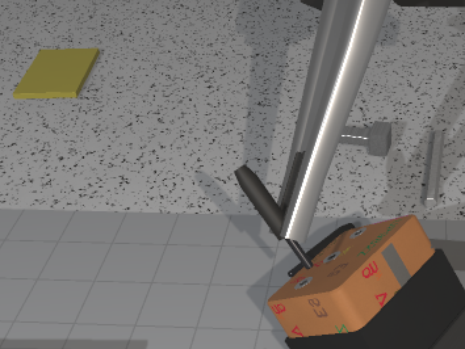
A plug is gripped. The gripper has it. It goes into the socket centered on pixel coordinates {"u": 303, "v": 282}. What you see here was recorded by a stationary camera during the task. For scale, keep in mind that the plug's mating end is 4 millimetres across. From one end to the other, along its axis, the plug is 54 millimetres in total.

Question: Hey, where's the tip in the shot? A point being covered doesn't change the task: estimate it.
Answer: x=310, y=267
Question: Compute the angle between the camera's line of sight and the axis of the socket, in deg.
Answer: 74
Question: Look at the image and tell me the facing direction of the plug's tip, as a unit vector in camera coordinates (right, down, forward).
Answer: [0.56, 0.81, 0.18]
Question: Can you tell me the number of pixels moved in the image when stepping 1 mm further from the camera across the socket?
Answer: 0.6
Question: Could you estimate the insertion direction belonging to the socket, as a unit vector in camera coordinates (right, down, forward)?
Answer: [0.49, 0.83, 0.27]
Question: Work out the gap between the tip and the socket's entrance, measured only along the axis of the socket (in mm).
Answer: 7
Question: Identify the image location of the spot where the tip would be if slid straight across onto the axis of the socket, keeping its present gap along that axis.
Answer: x=295, y=270
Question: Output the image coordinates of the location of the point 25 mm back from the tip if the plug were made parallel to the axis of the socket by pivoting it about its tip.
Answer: x=281, y=220
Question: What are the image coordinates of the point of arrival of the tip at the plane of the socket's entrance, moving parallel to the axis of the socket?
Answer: x=318, y=280
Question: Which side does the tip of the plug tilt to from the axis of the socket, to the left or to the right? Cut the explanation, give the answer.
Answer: Right
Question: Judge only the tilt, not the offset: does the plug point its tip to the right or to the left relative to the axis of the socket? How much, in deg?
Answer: 4° right
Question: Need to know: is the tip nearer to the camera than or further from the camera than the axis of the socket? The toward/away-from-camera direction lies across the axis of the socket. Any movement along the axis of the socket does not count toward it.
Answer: Nearer
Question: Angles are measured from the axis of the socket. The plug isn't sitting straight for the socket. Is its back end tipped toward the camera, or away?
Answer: Away
